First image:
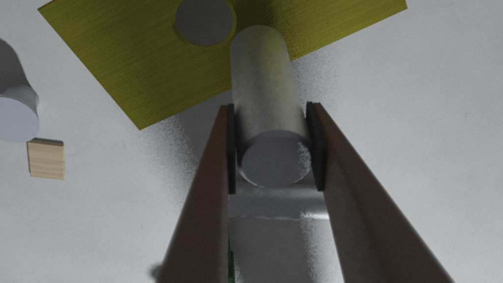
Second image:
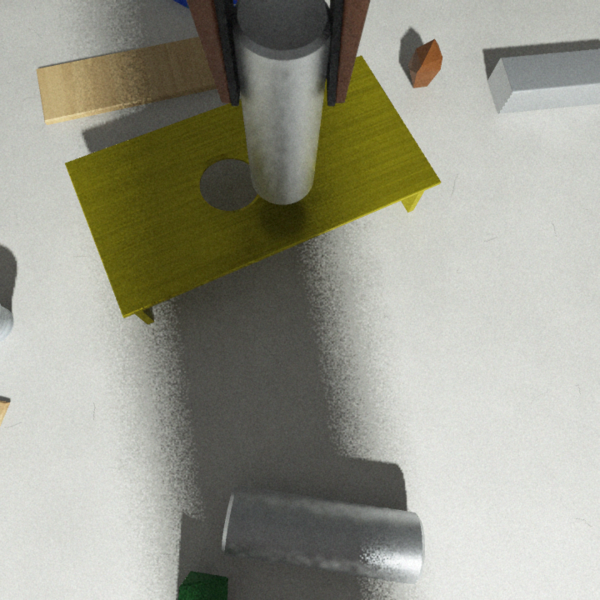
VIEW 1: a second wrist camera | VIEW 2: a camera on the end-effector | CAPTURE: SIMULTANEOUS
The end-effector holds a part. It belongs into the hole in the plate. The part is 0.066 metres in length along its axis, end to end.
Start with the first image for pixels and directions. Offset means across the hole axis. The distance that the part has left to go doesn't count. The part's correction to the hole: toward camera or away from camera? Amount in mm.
Toward camera, 6.7 mm.

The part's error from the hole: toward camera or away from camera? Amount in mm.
Away from camera, 6.7 mm.

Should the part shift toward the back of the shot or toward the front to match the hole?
Toward the front

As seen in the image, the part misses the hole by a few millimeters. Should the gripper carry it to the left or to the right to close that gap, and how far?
To the left, 20.7 mm
